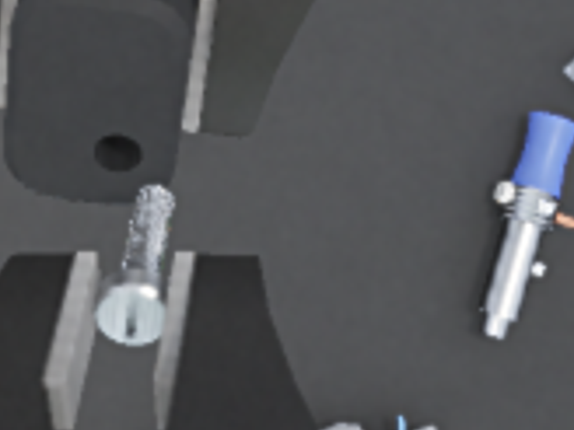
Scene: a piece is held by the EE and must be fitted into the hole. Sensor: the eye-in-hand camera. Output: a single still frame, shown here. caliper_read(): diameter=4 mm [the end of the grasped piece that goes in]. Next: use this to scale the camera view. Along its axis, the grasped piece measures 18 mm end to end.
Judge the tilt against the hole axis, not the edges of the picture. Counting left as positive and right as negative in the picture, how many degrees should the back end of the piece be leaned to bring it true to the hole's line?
-2°
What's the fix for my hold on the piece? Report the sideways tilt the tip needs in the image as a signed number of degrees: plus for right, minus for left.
-2°
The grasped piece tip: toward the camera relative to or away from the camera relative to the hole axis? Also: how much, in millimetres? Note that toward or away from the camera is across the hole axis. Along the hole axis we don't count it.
Away, 0.5 mm
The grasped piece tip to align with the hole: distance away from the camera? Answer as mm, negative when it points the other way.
-0.5
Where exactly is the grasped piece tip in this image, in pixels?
x=155, y=199
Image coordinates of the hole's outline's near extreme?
x=120, y=135
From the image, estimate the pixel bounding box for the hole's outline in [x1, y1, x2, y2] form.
[93, 134, 142, 172]
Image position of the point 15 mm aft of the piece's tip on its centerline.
x=136, y=294
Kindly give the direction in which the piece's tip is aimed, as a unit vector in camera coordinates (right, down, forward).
[0.00, -0.50, 0.87]
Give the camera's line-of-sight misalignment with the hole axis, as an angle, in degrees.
40 deg
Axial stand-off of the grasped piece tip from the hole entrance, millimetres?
6.1 mm
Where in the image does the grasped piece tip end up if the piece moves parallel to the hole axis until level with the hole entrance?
x=160, y=163
